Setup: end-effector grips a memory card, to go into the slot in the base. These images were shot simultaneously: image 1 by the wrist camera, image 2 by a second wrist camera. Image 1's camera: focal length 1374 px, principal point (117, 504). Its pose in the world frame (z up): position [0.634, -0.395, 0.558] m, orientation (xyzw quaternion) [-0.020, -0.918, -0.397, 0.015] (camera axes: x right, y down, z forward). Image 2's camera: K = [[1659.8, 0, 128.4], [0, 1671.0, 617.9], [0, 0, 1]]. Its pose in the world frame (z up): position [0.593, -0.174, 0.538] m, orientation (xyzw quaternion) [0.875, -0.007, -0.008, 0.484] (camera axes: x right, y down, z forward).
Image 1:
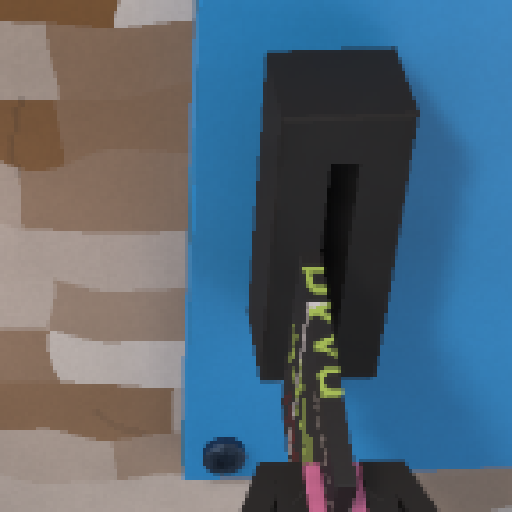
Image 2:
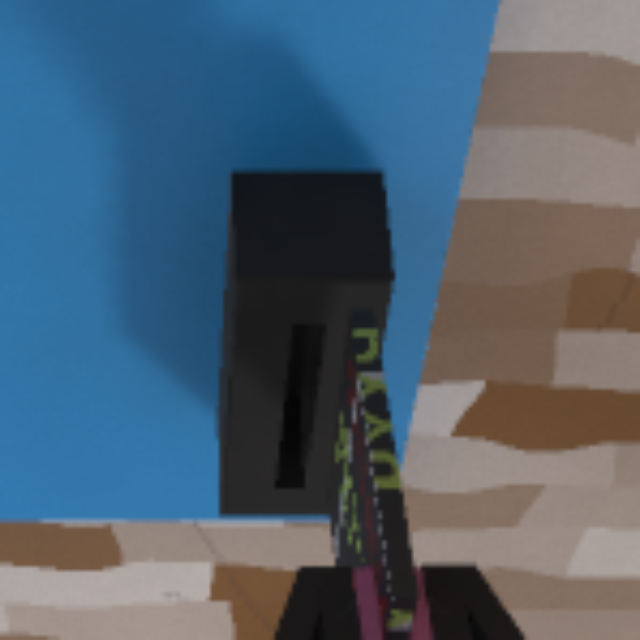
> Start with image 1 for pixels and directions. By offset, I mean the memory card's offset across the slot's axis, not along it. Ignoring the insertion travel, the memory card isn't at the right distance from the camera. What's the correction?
Bring it closer to the camera.

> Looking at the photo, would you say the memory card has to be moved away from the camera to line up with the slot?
No

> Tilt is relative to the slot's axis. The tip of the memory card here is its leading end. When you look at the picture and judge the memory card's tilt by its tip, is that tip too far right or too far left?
The tip is too far right.

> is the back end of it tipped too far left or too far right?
left

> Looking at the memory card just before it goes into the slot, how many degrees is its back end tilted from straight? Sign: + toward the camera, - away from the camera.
-5°

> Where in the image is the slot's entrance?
(333, 260)

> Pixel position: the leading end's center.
(299, 329)

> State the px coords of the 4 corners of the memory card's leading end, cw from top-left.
(300, 249), (319, 248), (298, 401), (281, 401)

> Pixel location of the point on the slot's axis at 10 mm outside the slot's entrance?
(347, 317)

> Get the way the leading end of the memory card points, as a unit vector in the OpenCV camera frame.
[-0.02, -0.79, 0.61]

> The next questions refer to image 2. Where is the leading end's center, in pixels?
(348, 406)

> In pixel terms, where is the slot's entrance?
(299, 411)

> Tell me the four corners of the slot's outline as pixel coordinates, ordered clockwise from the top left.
(292, 323), (326, 323), (305, 487), (275, 487)

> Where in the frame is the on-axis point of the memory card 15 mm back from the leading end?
(365, 529)

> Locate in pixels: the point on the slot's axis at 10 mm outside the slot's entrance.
(304, 494)

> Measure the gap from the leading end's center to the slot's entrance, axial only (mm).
4 mm

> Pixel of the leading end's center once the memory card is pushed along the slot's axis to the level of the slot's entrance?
(345, 369)

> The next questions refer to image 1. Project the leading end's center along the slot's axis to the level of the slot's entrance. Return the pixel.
(294, 305)

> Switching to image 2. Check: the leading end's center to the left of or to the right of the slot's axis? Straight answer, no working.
Right

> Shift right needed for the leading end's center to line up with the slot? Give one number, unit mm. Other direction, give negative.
-5
